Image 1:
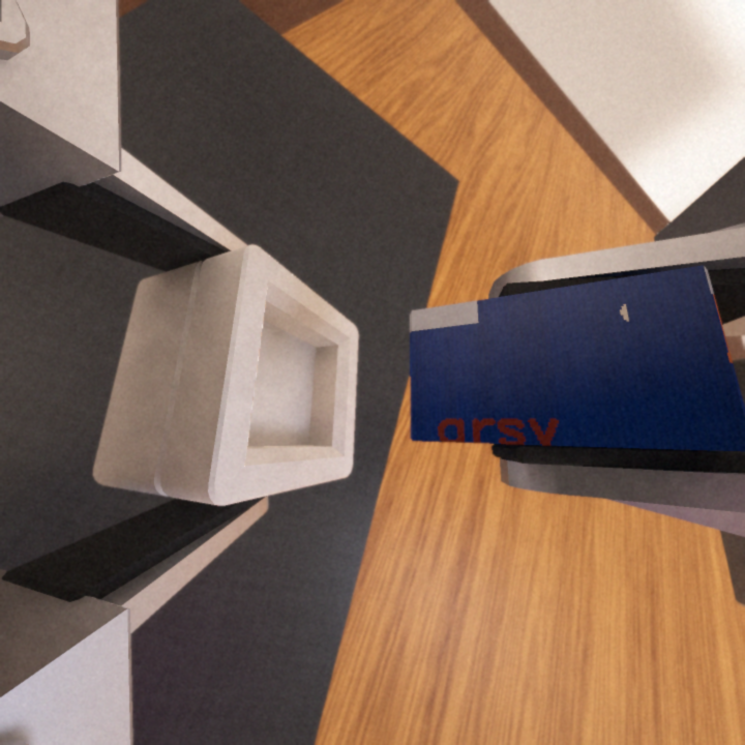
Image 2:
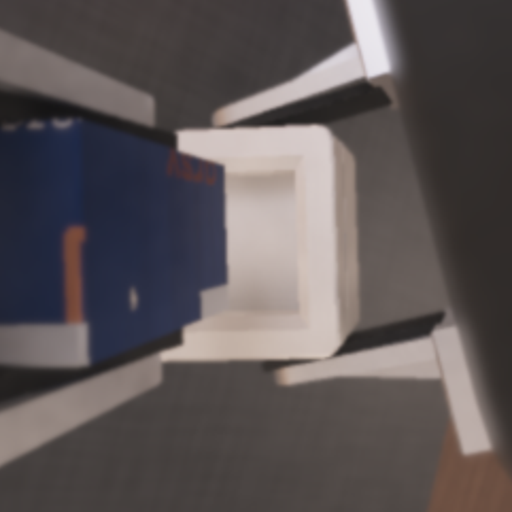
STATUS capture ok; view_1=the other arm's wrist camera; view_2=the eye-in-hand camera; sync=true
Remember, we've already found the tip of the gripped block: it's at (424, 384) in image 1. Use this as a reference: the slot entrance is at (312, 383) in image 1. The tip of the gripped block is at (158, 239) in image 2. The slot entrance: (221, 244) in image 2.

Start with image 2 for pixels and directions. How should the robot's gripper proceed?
It's lined up and straight, so guide it straight in.
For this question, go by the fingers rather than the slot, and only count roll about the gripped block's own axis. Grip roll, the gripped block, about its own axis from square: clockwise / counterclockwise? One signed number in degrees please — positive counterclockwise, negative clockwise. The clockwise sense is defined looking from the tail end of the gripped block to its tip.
0
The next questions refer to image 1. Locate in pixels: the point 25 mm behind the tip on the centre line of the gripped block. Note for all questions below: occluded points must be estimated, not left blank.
(665, 372)
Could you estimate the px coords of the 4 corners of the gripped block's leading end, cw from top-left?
(409, 311), (434, 348), (436, 441), (409, 441)
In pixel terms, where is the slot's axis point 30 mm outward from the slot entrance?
(518, 372)
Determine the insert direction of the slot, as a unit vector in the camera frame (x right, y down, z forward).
[-0.92, 0.06, 0.39]
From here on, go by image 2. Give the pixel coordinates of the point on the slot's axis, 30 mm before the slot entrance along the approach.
(97, 252)
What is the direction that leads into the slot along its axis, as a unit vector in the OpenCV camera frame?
[0.06, 0.00, 1.00]
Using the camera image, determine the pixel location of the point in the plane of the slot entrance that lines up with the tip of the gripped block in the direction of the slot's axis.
(220, 237)
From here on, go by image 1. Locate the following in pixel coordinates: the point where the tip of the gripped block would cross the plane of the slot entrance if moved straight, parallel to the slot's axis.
(312, 389)
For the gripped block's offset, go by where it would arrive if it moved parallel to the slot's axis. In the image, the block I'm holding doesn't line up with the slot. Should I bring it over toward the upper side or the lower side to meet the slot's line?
upper
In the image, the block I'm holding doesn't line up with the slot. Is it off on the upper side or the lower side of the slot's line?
lower
